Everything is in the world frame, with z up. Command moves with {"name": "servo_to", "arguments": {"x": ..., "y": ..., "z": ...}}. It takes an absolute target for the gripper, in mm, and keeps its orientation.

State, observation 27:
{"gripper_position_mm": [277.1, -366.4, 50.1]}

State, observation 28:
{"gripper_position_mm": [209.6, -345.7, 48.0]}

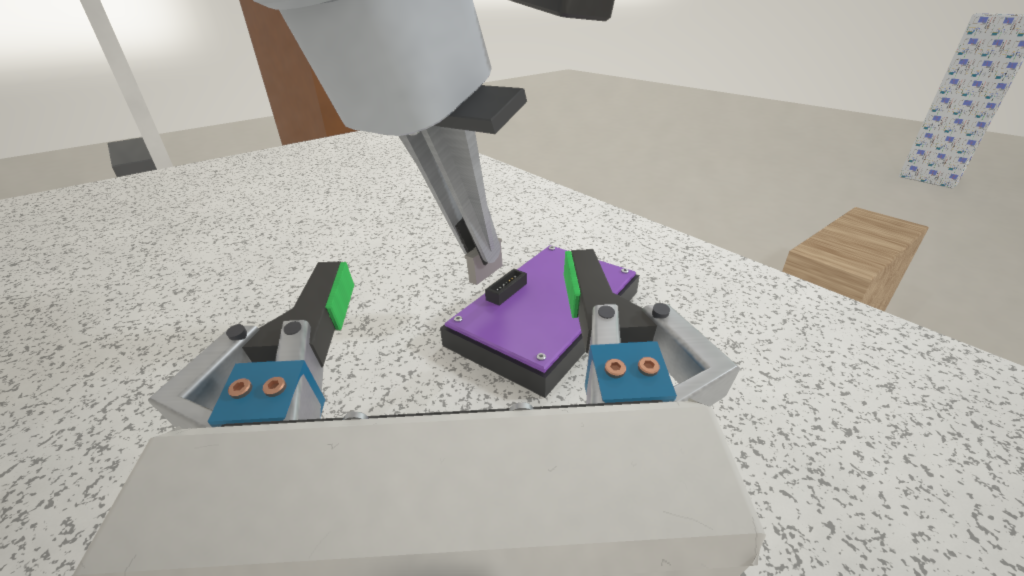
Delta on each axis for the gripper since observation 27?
[-67.5, 20.7, -2.1]

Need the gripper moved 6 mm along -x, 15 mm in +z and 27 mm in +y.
{"name": "servo_to", "arguments": {"x": 203.6, "y": -318.7, "z": 63.0}}
